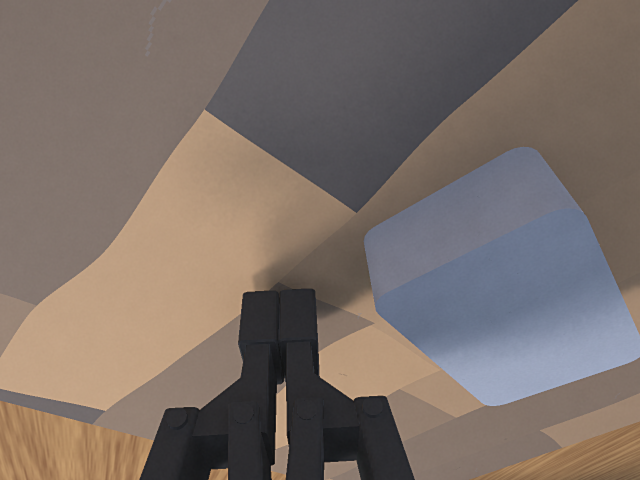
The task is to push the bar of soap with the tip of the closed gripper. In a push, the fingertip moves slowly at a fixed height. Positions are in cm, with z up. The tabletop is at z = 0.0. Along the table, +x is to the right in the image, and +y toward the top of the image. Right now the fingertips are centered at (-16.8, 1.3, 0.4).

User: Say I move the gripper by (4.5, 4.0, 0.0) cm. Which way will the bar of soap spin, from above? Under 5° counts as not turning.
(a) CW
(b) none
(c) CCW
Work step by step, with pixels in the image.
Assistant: The push goes from (282, 314) to (452, 211).
In the image, it goes mostly right.
The center of mass is at (506, 298). Projected to the push's height, it's at (498, 280).
The push's line passes above the center of mass.
Pushing right, above the center of mass, turns it clockwise.
Answer: a
